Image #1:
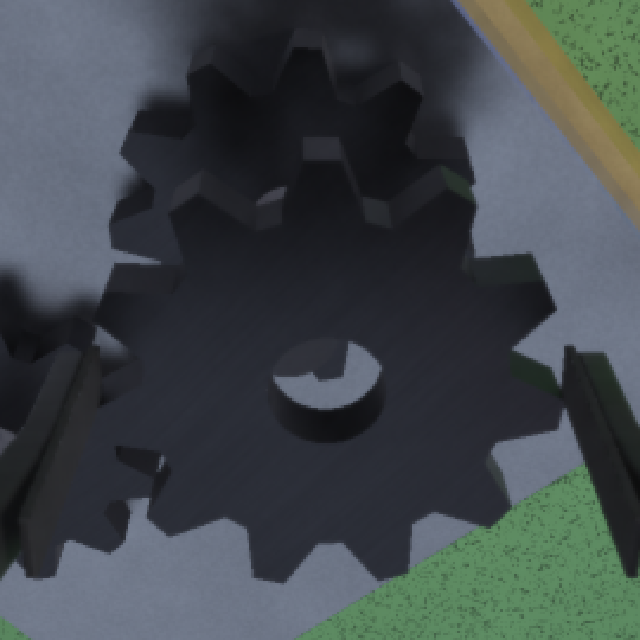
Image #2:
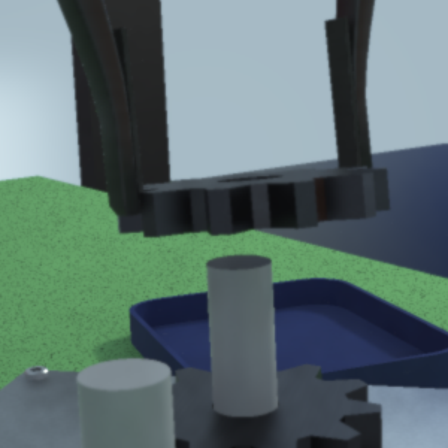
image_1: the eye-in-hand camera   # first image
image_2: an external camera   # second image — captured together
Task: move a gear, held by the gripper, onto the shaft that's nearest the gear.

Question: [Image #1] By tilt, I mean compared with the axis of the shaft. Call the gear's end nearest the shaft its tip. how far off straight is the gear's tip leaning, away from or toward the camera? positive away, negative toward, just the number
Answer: +6°
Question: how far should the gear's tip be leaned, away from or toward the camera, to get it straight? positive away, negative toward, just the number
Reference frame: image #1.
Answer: -6°
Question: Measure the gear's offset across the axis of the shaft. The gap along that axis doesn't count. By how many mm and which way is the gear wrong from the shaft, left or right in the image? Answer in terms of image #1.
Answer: 5.0 mm right
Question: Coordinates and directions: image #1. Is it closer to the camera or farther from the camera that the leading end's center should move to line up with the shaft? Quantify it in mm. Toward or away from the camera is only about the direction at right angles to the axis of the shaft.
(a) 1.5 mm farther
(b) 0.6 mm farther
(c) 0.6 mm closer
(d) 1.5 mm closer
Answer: a
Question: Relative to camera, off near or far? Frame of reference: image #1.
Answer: Near
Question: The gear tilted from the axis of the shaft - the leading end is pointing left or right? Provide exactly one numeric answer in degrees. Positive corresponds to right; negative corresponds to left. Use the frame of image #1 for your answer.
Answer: -1
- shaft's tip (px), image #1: [286, 334]
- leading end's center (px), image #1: [325, 359]
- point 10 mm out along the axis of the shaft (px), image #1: [283, 377]
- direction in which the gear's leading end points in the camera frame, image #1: [-0.02, -0.43, 0.90]
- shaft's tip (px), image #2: [238, 262]
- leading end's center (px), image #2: [253, 219]
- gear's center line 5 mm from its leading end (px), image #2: [251, 195]
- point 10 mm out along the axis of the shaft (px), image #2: [236, 213]
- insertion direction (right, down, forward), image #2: [0.05, 0.99, 0.14]
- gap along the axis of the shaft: 7.8 mm
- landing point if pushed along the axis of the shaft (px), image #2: [255, 256]
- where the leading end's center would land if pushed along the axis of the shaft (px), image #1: [326, 325]
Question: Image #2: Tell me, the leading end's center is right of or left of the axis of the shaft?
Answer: right
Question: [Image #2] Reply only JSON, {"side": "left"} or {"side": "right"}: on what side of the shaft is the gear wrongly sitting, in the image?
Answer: {"side": "right"}
